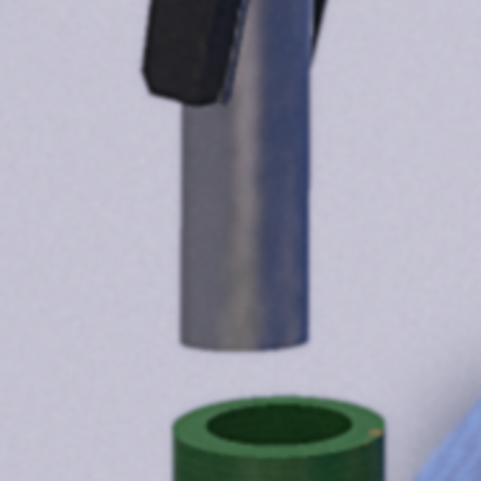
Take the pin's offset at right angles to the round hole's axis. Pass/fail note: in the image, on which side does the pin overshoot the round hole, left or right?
Left
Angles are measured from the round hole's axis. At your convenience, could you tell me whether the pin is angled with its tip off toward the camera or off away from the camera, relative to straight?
Toward
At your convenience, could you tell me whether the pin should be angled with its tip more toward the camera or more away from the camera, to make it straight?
Away
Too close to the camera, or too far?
Too far.
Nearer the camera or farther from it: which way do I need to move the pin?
Nearer the camera.
